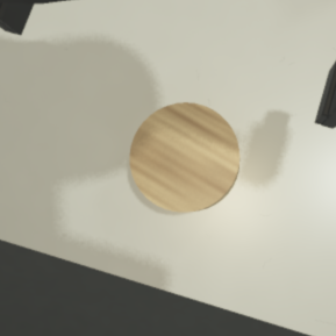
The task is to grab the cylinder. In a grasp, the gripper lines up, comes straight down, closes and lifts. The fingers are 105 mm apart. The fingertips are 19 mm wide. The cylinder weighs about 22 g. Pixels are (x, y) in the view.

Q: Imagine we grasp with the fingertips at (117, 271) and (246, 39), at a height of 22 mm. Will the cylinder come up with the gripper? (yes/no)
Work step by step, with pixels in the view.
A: Way in: clear.
The fingers overlap it by 3 mm from their tips.
Width at the pads: 42 mm
Once gripped, the pads press on it head-on.
Weight: about 22 g
Center of mass: (188, 159), 2 mm horizontally from the middle of where it's gripped
The pads can hold that.
Answer: yes
